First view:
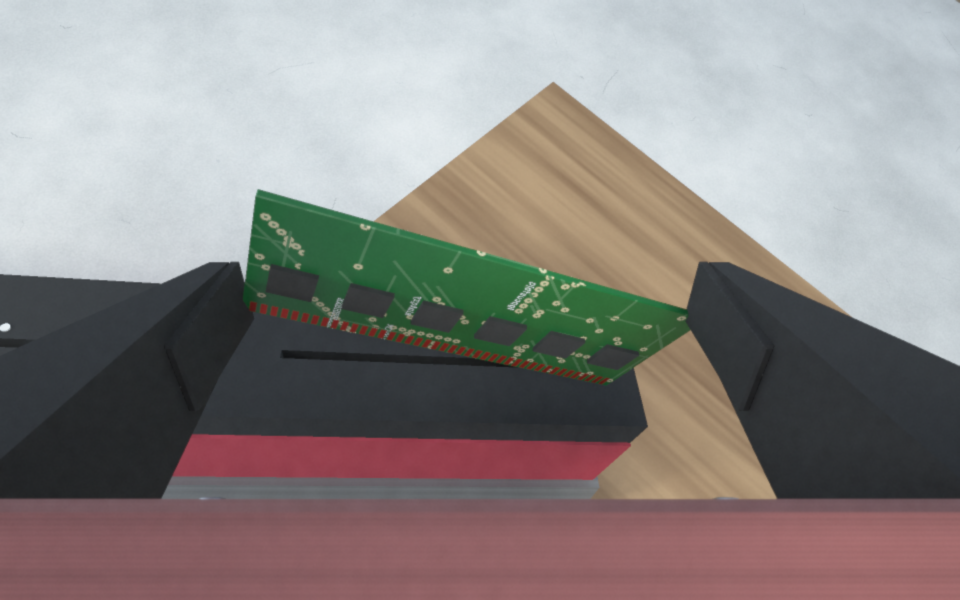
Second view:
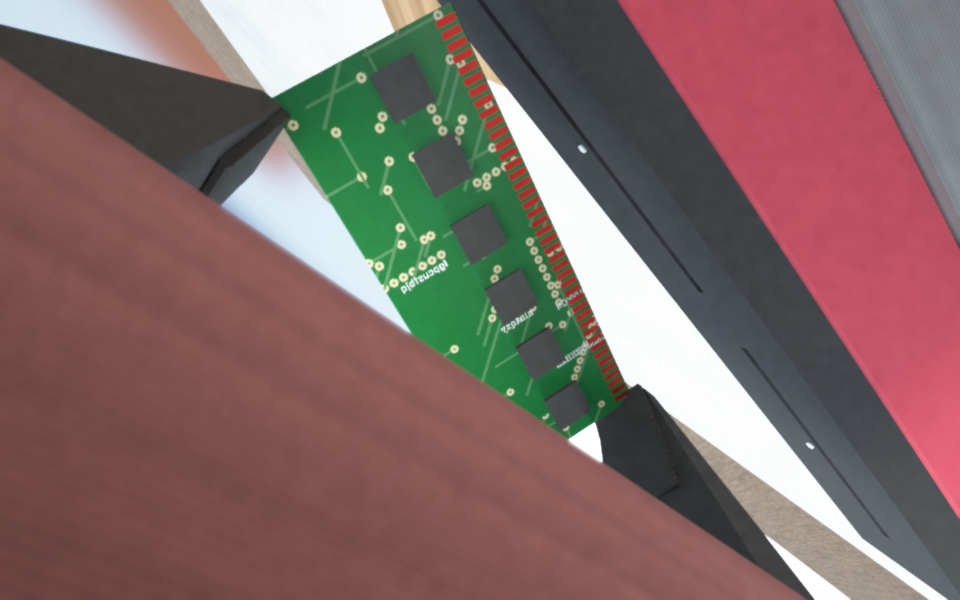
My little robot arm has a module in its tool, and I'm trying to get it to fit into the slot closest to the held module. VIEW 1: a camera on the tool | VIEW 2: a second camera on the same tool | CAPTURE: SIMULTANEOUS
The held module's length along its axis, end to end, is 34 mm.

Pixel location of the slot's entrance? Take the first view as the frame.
(453, 361)
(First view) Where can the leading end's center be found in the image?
(445, 349)
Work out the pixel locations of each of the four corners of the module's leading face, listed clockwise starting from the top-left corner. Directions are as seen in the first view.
(254, 305), (598, 378), (598, 384), (252, 312)
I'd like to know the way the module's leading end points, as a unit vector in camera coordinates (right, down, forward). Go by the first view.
[-0.39, 0.50, 0.77]
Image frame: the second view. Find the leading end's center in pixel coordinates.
(553, 228)
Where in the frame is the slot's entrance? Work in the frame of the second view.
(591, 147)
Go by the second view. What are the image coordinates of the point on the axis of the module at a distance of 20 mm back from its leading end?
(466, 281)
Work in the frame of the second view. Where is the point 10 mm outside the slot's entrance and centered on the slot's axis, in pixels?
(556, 181)
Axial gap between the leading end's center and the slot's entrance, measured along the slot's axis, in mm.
18.0 mm
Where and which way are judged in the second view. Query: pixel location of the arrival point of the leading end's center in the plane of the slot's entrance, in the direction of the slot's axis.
(620, 163)
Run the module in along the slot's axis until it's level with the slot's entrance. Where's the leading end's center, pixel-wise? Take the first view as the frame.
(436, 385)
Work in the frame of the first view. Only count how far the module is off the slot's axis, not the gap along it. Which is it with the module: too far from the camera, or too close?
Too close to the camera, 7.9 mm.
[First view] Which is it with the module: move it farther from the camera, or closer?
Move it farther from the camera, 7.9 mm.
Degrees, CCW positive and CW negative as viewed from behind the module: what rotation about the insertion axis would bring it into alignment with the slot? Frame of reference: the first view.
2°
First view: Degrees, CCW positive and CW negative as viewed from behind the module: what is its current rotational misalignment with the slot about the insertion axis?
-2°
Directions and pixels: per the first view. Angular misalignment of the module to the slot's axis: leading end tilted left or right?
left
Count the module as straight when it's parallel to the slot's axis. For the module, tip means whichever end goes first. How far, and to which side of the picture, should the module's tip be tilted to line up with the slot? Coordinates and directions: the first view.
14° to the right
